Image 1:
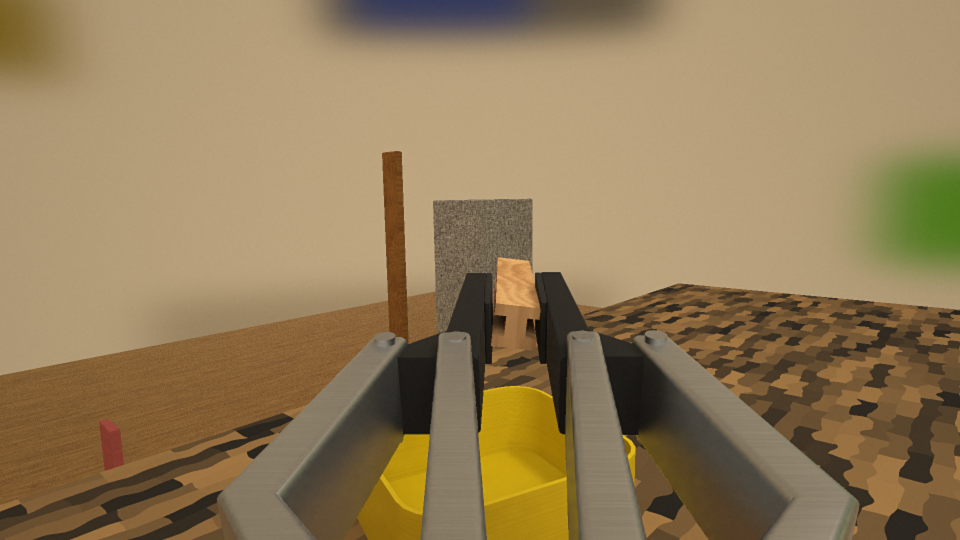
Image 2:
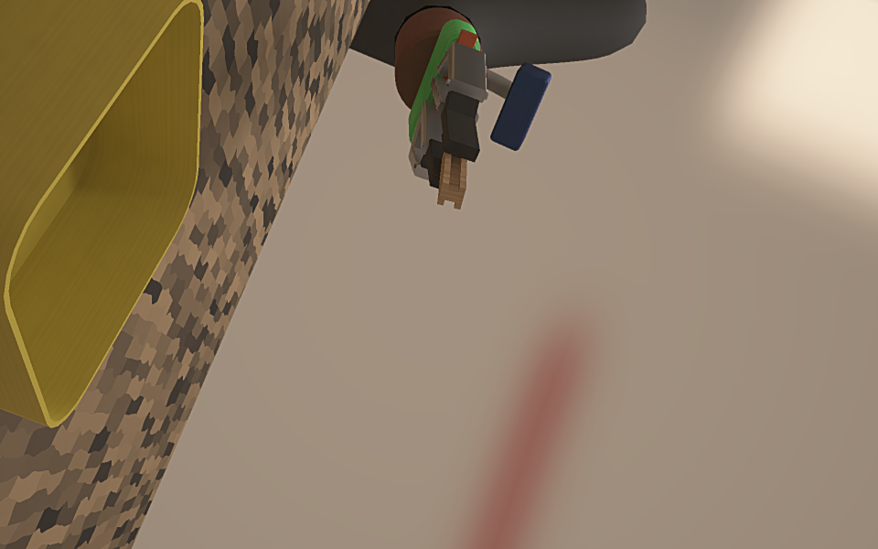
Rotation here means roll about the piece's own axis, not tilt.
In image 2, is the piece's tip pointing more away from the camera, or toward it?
toward

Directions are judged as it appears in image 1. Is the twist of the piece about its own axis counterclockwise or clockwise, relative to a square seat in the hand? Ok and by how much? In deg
clockwise, 7°
